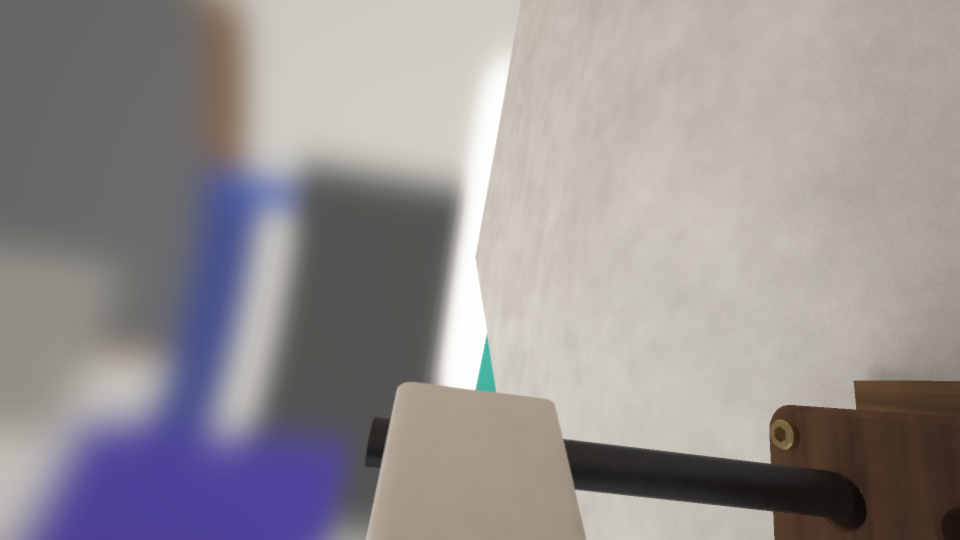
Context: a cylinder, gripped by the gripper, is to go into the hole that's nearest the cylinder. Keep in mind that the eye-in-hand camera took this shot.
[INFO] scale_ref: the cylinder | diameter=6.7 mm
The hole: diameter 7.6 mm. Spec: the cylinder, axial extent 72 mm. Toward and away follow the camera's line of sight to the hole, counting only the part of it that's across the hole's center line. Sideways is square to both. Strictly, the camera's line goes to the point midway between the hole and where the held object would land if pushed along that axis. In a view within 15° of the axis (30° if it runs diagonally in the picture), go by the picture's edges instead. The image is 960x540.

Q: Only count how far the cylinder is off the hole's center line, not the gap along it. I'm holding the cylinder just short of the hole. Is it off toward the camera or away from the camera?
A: It's off toward the camera.
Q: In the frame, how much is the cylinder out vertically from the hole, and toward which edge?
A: 0.9 mm, toward the top edge
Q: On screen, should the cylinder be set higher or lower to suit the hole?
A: lower
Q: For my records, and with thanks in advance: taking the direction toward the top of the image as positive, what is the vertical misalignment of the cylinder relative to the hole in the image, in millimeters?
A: +0.9 mm
